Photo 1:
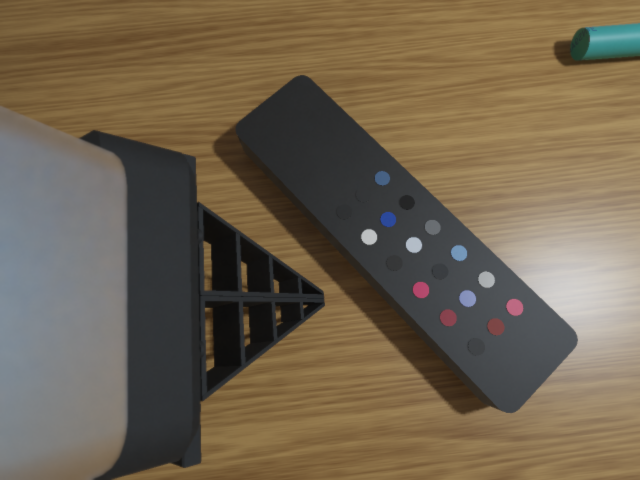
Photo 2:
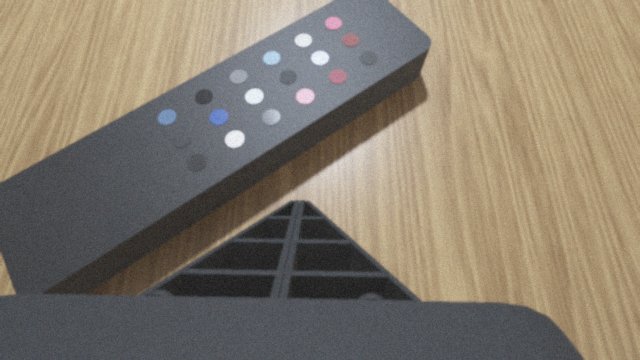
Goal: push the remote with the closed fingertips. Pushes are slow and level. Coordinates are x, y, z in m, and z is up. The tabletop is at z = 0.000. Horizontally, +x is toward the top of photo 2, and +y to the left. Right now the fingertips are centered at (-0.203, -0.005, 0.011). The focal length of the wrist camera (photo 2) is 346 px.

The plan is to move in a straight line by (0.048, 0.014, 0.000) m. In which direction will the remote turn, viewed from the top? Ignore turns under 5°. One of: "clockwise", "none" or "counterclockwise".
counterclockwise
